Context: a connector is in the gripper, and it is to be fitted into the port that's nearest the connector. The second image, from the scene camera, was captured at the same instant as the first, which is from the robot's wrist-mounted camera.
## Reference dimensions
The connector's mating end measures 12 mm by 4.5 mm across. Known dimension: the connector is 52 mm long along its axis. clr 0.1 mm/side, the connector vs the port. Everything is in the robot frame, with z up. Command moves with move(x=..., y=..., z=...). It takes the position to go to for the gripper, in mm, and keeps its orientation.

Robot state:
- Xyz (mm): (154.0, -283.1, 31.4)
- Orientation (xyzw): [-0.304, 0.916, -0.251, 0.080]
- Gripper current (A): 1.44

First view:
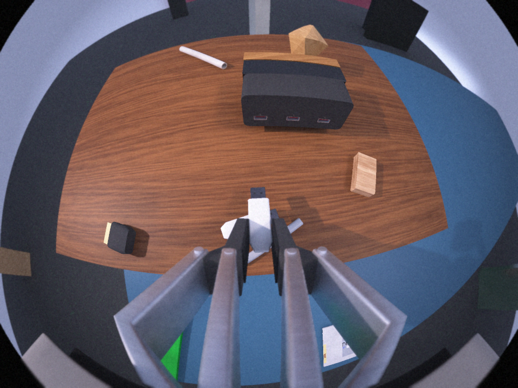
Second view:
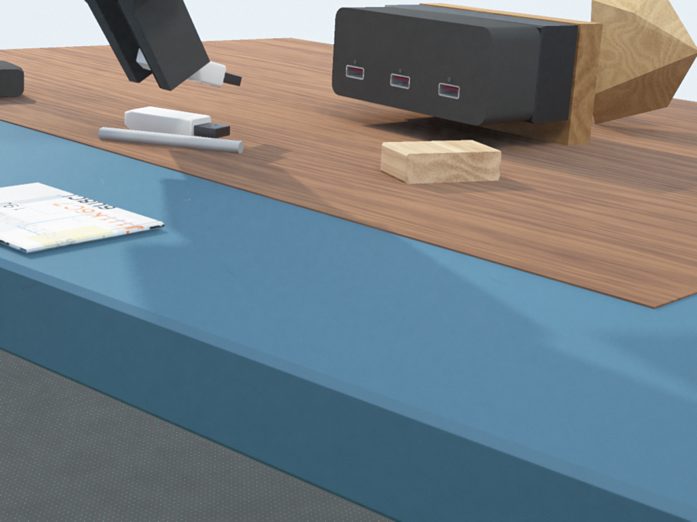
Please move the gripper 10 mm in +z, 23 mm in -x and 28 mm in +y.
move(x=131.0, y=-255.1, z=41.4)
